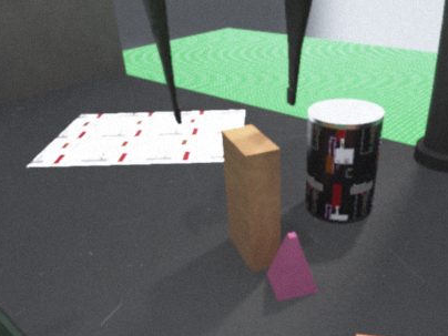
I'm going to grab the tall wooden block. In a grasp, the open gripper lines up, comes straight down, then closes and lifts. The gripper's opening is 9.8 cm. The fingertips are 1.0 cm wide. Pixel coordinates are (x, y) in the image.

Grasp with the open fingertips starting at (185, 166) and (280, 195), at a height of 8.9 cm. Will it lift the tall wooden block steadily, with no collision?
No
